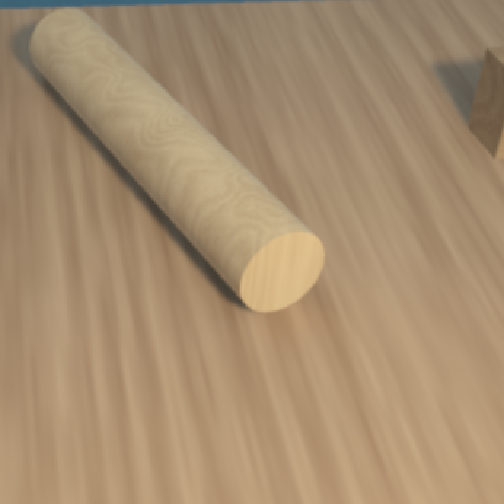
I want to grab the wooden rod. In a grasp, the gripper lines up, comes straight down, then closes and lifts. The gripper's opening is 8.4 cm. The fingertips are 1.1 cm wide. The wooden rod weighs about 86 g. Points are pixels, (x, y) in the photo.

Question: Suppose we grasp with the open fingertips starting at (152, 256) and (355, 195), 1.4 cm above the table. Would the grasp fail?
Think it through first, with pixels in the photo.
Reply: Way in: clear.
The fingers overlap it by 1.8 cm from their tips.
Width at the pads: 3.1 cm
Once gripped, the pads press on it head-on.
Weight: about 86 g
Center of mass: (157, 140), 6.2 cm horizontally from the middle of where it's gripped
The pads can hold that.
Answer: No.
